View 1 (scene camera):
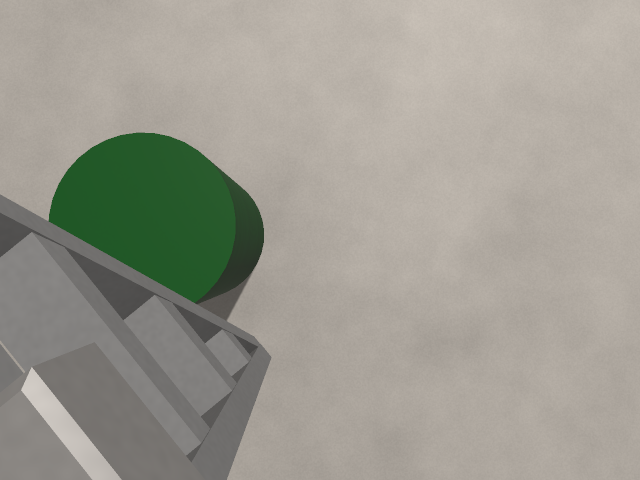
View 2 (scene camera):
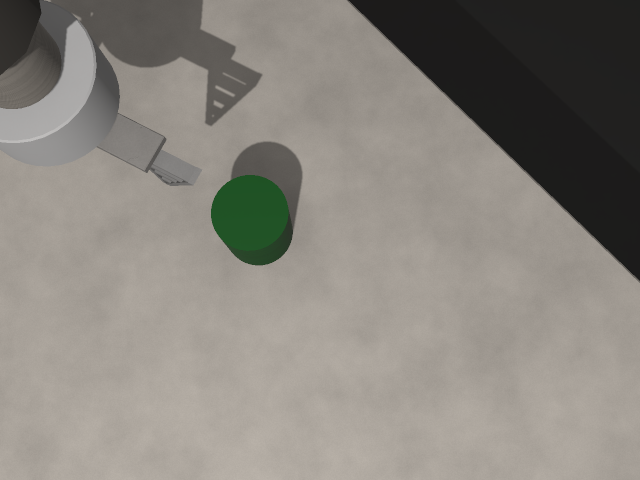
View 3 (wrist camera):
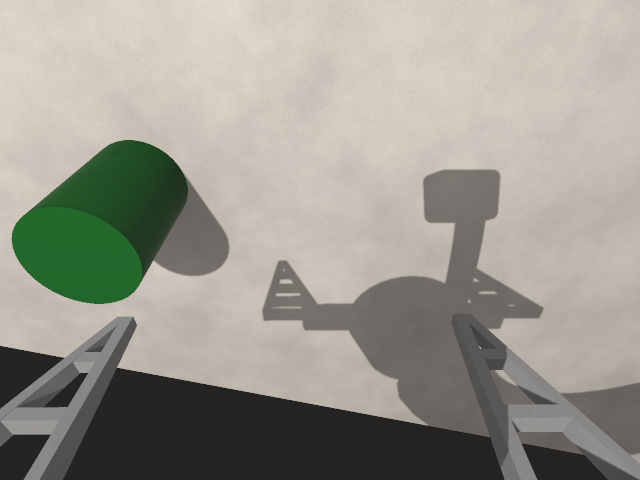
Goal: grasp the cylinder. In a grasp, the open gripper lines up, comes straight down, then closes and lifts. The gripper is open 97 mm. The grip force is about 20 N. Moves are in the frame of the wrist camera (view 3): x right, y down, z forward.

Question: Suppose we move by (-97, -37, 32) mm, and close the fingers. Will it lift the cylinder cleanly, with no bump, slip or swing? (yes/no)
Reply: no

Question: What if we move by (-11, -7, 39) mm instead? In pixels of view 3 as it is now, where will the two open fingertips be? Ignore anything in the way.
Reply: (154, 284) and (393, 282)

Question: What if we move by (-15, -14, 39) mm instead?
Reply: (144, 265) and (381, 263)

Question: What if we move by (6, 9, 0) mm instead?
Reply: (154, 350) and (472, 348)

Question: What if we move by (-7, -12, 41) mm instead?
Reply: (166, 270) and (402, 268)
